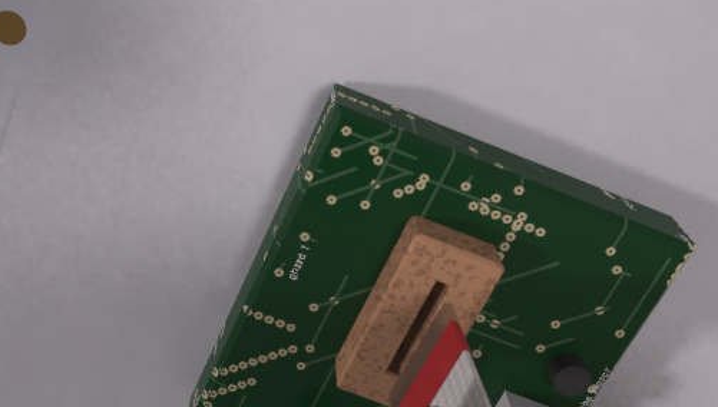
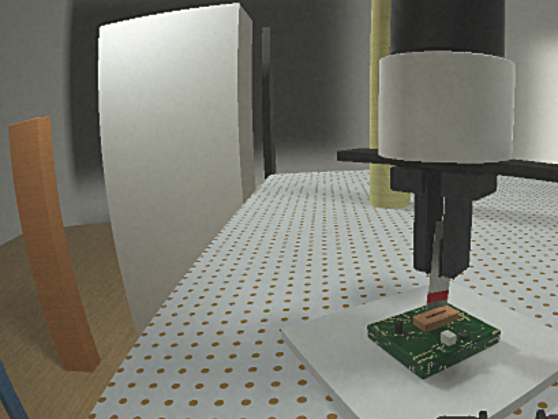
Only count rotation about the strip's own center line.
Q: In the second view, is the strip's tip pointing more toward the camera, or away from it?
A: away
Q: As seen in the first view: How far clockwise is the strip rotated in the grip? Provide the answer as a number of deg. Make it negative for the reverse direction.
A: 25
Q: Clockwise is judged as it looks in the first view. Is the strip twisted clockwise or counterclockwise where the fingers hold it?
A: clockwise
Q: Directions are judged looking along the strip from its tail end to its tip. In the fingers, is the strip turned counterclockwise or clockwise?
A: clockwise
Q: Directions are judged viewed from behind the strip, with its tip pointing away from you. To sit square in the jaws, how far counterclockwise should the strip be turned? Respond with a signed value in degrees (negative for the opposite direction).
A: 25
